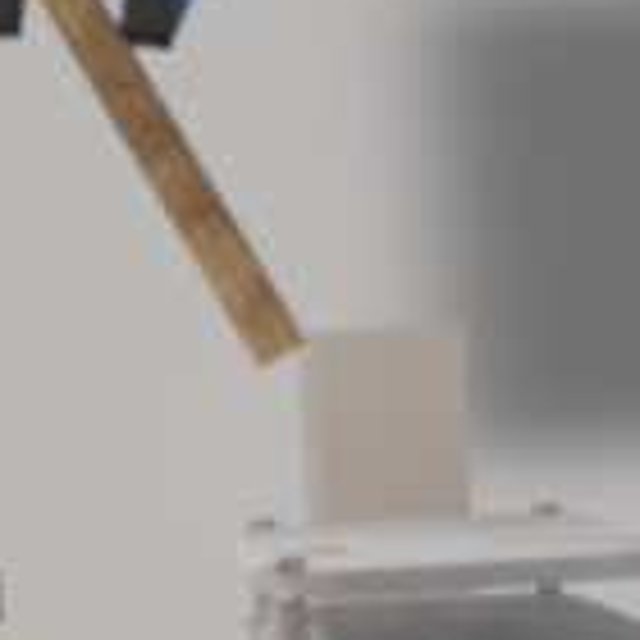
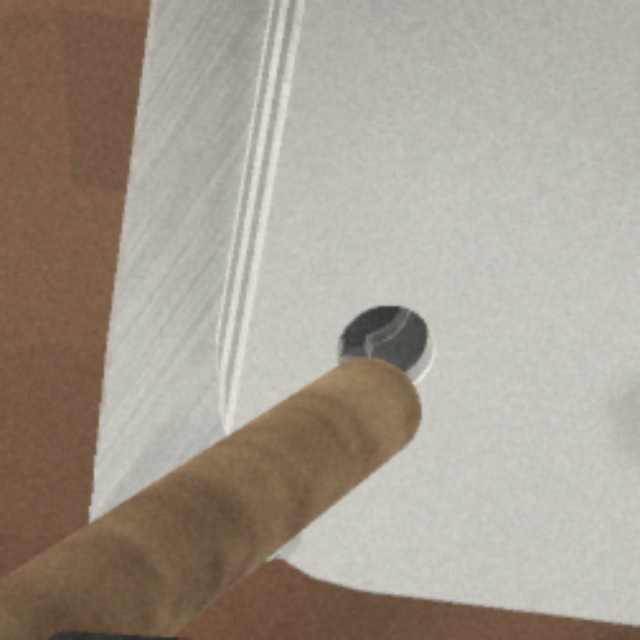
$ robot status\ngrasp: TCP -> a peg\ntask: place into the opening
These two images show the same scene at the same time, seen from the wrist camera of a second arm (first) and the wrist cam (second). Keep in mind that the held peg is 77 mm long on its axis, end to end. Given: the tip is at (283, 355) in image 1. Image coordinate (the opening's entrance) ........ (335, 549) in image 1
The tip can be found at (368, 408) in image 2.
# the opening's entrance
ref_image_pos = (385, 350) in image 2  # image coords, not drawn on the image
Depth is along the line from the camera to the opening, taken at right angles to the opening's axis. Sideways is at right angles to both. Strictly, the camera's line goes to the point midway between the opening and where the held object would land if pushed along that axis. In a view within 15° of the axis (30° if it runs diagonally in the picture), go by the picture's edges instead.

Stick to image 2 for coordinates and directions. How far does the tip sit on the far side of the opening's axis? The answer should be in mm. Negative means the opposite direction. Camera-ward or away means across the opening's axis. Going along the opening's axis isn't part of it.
-7

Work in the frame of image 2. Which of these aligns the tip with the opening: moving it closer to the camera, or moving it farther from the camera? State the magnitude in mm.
farther, 7 mm

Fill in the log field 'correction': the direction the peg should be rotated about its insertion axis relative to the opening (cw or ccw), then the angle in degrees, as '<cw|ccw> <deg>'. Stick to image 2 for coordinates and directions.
ccw 21

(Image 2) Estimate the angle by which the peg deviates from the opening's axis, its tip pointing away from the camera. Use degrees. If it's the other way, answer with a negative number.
+15

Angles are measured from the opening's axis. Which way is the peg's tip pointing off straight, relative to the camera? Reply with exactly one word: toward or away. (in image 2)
away

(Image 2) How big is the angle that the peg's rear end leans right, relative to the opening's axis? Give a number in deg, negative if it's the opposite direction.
-24

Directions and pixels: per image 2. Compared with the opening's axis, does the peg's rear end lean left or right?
left
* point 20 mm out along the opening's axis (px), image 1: (329, 420)
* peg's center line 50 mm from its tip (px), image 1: (123, 87)
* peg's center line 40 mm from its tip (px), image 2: (136, 574)
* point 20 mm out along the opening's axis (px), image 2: (416, 419)
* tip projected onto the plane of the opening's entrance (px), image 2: (330, 304)
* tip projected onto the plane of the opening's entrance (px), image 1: (292, 549)

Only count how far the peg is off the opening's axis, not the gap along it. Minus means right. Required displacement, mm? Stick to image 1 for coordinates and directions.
-7 mm

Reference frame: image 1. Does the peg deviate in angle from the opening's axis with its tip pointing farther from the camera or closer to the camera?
farther
